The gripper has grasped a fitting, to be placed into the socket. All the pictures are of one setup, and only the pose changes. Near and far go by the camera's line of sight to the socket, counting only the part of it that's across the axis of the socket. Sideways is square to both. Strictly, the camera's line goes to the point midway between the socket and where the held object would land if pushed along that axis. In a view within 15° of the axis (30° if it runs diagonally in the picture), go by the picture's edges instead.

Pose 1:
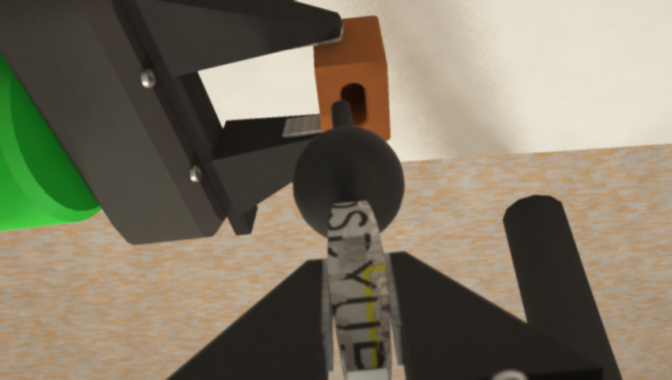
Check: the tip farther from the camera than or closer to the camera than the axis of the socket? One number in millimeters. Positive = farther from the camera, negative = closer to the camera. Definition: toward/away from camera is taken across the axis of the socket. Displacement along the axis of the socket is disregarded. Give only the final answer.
-4.5

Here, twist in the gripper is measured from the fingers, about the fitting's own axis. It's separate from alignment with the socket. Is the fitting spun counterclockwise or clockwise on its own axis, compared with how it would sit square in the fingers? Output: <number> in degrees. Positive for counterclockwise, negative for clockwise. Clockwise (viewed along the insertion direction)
0.0

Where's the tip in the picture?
(341, 118)

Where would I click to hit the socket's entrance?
(354, 105)

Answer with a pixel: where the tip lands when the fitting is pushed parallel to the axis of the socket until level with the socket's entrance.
(339, 93)

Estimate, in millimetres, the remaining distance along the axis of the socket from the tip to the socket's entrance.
11.3 mm

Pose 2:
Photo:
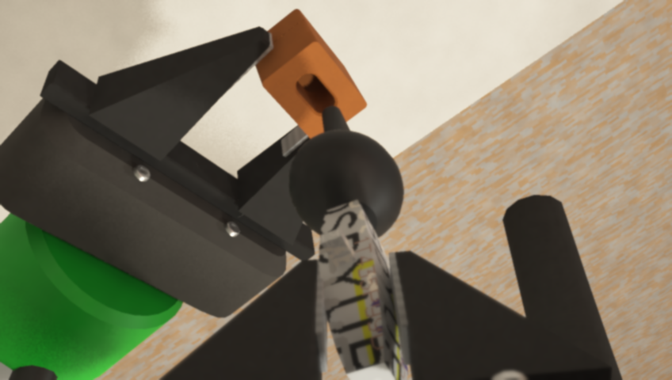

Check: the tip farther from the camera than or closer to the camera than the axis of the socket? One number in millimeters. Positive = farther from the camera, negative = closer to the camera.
-0.6

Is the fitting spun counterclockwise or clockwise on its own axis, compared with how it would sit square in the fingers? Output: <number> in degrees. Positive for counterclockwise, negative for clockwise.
16.9

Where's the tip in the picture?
(337, 123)

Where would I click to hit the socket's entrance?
(316, 94)

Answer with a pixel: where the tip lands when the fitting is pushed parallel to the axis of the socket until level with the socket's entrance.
(320, 90)

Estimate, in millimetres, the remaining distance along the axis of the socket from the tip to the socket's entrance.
18.3 mm

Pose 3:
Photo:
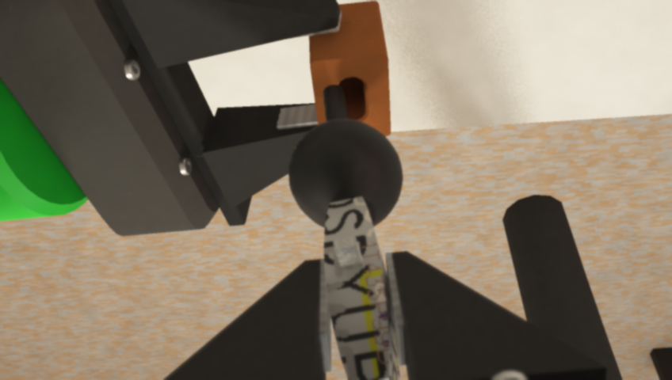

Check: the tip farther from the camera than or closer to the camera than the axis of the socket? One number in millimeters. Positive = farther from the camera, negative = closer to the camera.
-2.8

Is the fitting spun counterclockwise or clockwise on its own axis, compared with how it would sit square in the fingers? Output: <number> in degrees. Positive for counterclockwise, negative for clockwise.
7.2

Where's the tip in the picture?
(336, 102)

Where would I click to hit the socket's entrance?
(352, 100)

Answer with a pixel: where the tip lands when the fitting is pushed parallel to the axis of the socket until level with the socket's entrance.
(335, 93)

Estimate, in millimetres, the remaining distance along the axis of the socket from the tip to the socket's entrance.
3.4 mm

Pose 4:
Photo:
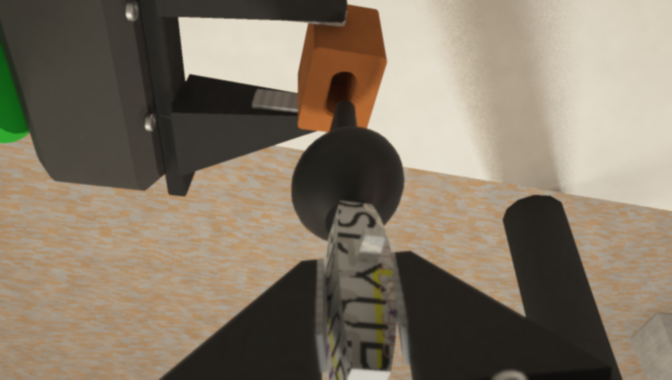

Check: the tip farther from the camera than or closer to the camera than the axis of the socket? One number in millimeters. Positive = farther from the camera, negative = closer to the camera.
0.1

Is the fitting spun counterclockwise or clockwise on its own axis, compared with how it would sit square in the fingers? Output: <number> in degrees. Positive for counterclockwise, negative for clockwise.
-16.9

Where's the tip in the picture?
(341, 119)

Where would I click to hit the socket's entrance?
(340, 94)

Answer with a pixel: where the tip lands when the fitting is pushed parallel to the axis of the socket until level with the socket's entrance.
(339, 94)

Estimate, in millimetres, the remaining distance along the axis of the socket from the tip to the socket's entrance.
10.1 mm

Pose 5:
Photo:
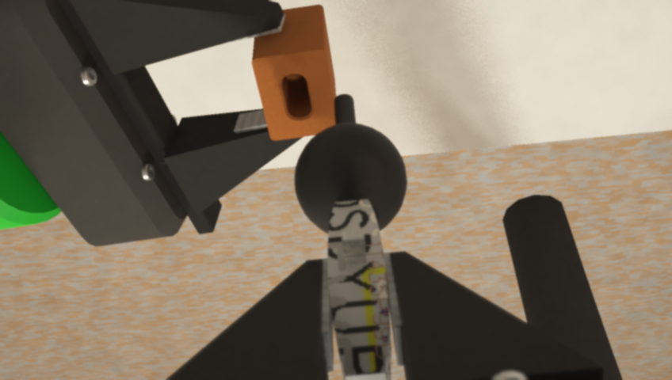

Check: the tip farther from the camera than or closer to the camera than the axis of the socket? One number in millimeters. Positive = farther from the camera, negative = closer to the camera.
-2.0

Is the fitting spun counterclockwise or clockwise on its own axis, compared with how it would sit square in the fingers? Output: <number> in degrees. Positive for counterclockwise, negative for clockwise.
0.6

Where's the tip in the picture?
(345, 112)

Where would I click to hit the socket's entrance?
(296, 97)

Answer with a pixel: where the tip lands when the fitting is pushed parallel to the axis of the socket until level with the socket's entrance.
(343, 89)

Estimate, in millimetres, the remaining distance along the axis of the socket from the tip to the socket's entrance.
10.1 mm

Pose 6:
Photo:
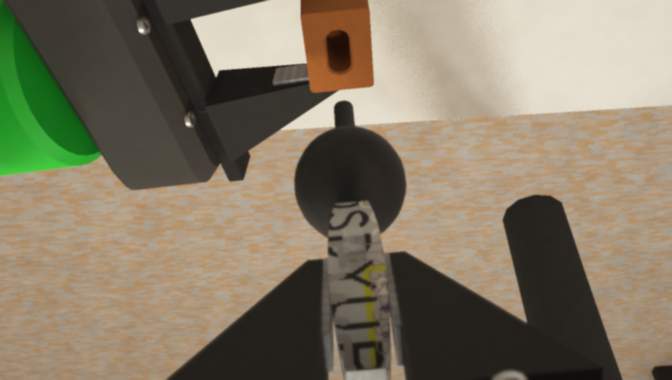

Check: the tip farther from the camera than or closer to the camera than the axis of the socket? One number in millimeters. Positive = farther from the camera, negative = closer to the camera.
0.0

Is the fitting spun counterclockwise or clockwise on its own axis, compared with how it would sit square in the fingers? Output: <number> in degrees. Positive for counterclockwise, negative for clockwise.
0.0

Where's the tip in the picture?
(344, 118)

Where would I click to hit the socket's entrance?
(338, 52)

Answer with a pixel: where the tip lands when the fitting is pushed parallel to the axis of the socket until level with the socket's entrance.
(338, 52)

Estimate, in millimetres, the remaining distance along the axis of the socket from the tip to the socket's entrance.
29.8 mm

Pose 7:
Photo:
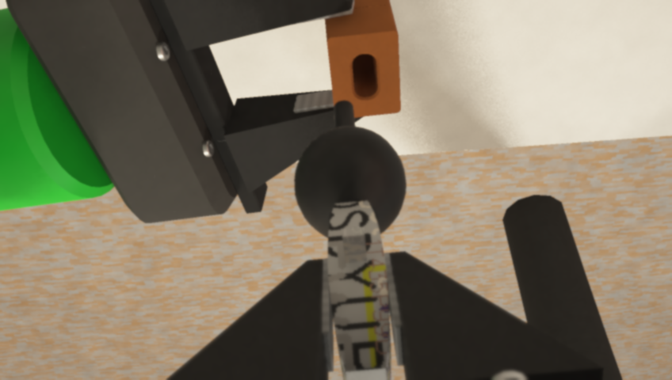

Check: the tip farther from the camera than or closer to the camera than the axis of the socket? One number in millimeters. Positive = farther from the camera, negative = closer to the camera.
-1.1

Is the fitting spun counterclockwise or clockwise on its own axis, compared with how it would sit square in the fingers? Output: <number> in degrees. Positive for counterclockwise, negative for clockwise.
0.0

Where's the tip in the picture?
(344, 118)

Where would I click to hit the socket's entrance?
(365, 77)

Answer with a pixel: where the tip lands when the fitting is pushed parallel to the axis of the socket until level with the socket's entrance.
(339, 77)

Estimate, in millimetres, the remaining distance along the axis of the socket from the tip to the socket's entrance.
19.3 mm

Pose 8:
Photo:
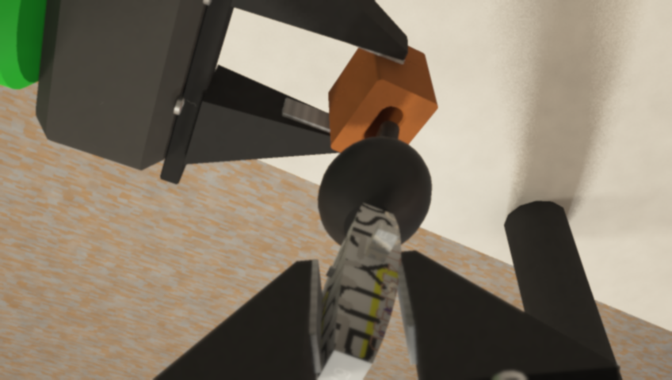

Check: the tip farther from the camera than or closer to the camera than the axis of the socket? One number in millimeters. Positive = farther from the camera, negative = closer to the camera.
-3.2

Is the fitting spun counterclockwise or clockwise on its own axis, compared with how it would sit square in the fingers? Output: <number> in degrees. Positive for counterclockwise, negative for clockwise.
-24.9

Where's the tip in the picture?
(384, 139)

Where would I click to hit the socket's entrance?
(383, 127)

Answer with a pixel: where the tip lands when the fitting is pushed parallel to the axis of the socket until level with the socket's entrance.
(381, 118)

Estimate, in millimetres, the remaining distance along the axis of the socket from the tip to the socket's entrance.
8.6 mm
